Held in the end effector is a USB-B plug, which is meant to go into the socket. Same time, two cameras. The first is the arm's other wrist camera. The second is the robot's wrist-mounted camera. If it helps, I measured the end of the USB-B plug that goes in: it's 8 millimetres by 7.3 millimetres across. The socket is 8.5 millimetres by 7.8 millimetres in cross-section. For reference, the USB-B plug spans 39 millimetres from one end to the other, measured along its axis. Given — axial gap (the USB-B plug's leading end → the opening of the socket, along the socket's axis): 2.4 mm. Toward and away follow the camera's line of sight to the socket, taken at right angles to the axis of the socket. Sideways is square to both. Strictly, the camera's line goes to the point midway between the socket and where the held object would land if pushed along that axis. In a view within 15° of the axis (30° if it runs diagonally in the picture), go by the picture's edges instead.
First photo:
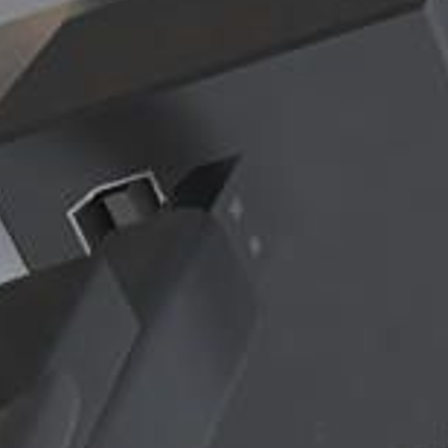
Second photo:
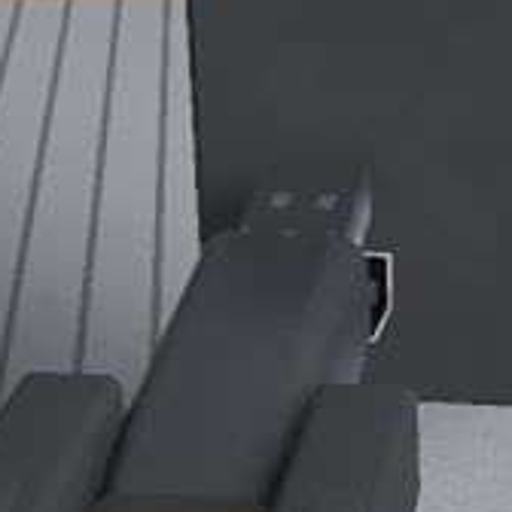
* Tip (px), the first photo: [224, 204]
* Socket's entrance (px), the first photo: [127, 230]
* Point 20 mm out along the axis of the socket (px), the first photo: [59, 358]
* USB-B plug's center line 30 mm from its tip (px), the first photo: [103, 424]
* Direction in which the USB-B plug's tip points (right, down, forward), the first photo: [0.11, -0.39, 0.91]
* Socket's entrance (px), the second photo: [336, 295]
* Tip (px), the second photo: [321, 201]
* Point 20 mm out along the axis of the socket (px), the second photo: [283, 437]
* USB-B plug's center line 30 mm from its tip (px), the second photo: [228, 452]
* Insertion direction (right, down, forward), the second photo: [0.04, -0.36, 0.93]
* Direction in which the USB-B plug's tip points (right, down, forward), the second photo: [0.04, -0.44, 0.90]
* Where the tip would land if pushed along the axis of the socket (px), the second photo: [327, 188]
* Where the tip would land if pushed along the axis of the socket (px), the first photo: [230, 191]
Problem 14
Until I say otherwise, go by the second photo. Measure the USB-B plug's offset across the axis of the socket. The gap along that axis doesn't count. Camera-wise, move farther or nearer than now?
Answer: Farther
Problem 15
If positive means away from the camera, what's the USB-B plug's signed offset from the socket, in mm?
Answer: -9.1 mm
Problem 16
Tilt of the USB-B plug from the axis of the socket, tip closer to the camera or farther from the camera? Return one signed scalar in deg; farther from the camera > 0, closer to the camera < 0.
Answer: -4.2
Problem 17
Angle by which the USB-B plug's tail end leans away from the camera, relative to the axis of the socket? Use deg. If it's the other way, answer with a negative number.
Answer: 4.2
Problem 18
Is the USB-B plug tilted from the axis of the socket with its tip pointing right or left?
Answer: Left
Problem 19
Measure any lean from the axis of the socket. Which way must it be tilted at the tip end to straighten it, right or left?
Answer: right
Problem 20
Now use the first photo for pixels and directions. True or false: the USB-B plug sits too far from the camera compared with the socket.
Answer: False
